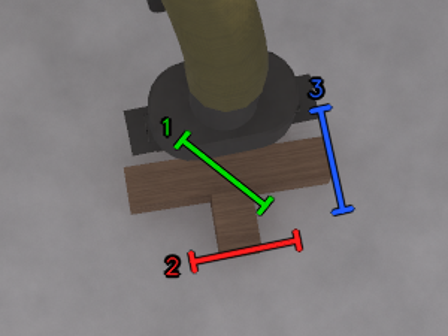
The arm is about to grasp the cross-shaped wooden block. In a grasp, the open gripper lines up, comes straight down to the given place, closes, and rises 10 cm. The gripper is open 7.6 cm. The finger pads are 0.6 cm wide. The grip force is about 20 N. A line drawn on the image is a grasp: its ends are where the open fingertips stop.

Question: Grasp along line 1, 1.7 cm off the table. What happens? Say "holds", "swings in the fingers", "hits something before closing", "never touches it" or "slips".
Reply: holds
